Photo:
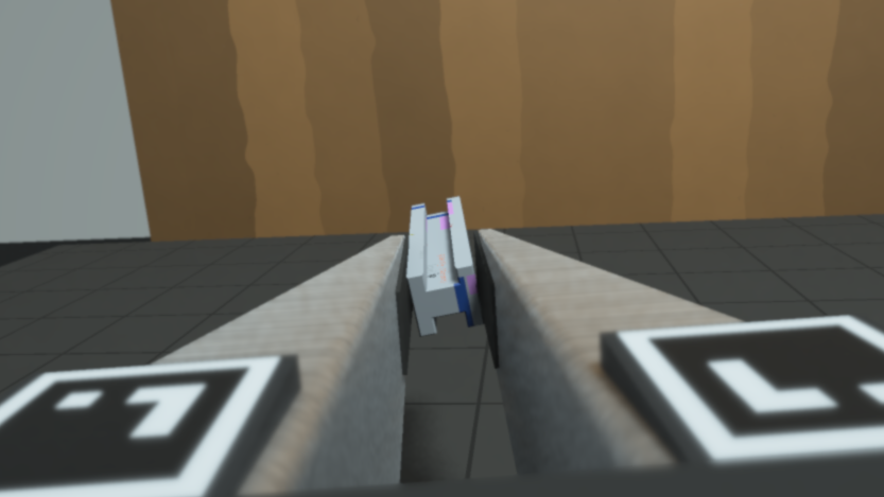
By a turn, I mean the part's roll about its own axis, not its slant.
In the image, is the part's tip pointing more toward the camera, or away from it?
away
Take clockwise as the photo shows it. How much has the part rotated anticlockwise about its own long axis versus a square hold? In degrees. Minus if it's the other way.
8
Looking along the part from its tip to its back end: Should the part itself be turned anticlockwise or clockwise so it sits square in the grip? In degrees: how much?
8 degrees anticlockwise
